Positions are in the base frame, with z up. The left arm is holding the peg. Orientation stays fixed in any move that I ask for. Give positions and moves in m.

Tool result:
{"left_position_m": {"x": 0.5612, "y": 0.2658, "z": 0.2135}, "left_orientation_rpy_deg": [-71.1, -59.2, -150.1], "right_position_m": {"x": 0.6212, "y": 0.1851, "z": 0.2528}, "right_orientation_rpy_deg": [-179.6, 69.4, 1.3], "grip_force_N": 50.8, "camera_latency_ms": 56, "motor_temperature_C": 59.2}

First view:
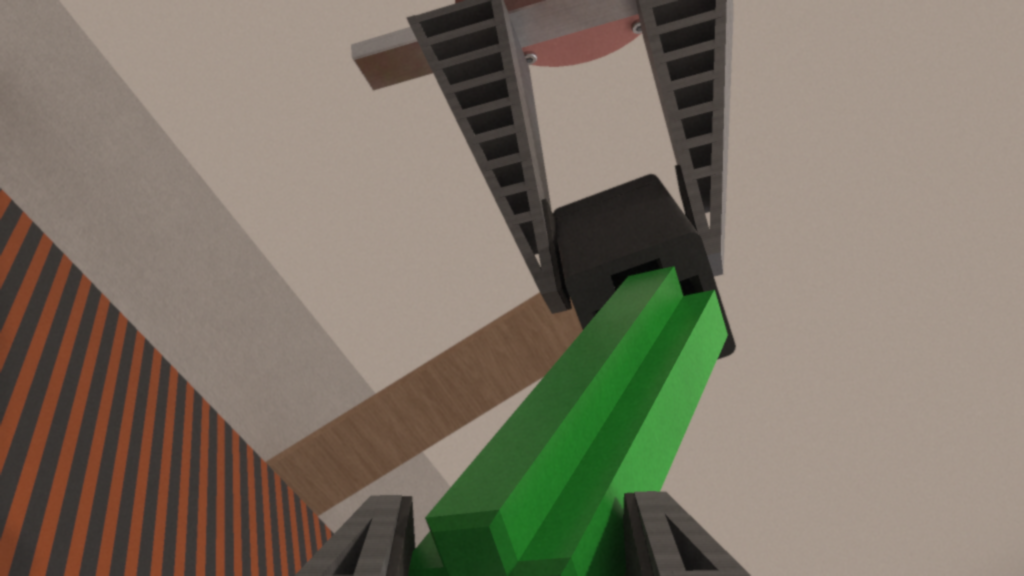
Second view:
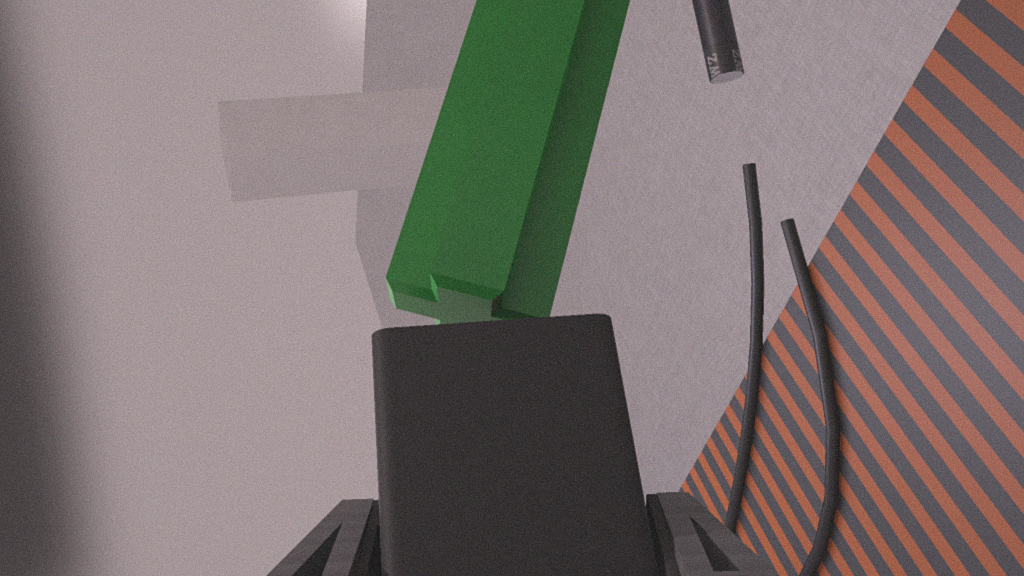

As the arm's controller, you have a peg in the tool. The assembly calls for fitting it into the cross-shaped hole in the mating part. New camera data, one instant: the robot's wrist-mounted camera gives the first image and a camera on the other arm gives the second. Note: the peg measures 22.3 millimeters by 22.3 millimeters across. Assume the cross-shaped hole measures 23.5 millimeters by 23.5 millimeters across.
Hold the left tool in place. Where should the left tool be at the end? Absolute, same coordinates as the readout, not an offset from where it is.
{"x": 0.5612, "y": 0.2658, "z": 0.2135}
